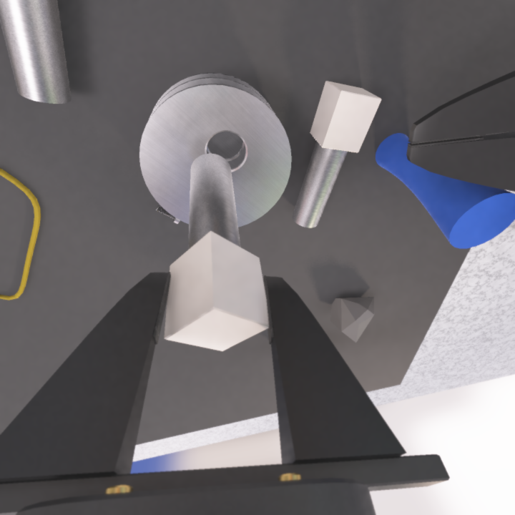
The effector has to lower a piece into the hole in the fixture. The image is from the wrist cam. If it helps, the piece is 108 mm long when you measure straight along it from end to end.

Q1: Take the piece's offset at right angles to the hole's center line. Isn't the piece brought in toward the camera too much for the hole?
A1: No
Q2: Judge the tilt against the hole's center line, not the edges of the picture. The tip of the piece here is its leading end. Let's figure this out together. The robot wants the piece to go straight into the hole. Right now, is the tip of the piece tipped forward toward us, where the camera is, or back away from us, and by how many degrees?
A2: Forward toward us, 8 degrees.
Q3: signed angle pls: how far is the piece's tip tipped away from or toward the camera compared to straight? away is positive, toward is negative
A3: -8°
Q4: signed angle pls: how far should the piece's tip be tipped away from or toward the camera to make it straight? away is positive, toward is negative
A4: +8°
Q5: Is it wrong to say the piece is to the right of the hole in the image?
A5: Yes
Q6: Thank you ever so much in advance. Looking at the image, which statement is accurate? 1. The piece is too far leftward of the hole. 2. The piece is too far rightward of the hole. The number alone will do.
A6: 1
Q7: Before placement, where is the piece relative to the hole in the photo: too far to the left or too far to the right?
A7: It's too far to the left.
